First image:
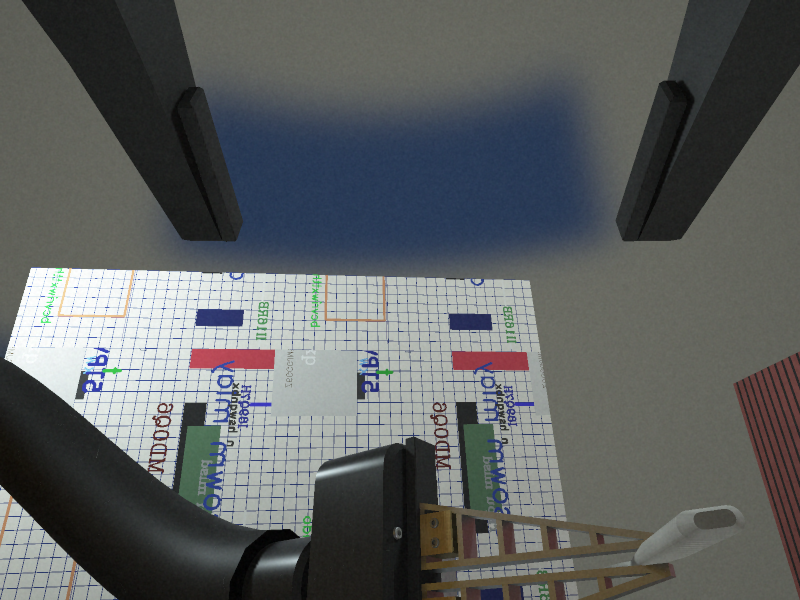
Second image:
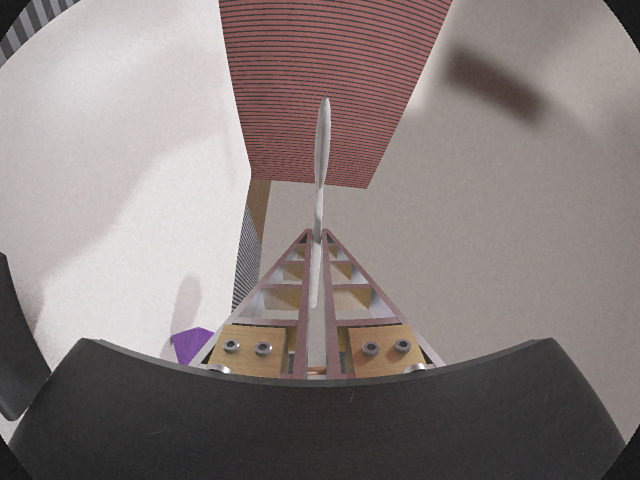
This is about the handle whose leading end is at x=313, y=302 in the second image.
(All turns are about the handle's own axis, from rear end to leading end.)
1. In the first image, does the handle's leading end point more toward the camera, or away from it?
toward
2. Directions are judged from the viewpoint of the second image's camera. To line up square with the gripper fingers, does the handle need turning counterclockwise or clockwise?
counterclockwise
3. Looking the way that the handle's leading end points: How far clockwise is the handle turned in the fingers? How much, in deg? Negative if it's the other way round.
5
